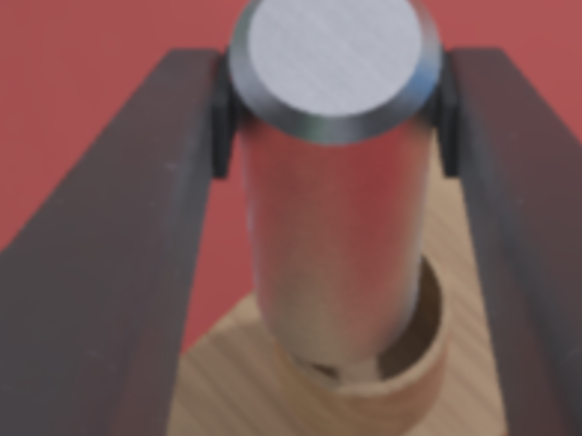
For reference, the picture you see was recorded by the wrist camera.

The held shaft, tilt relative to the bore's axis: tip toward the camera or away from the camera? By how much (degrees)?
0°
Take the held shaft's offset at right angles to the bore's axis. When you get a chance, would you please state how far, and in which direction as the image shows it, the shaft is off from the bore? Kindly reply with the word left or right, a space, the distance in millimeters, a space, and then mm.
left 3.4 mm
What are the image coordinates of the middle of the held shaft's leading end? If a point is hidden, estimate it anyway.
[336, 291]
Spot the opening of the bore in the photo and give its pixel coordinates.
[362, 302]
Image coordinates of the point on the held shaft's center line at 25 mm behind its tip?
[335, 204]
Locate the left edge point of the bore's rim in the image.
[281, 301]
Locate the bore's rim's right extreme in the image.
[443, 303]
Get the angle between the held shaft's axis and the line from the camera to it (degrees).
22
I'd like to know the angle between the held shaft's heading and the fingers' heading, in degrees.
49
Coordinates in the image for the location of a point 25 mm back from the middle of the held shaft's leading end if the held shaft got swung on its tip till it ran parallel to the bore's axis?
[335, 204]
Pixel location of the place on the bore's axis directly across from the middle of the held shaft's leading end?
[362, 297]
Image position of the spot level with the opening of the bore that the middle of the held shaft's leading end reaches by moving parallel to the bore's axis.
[336, 295]
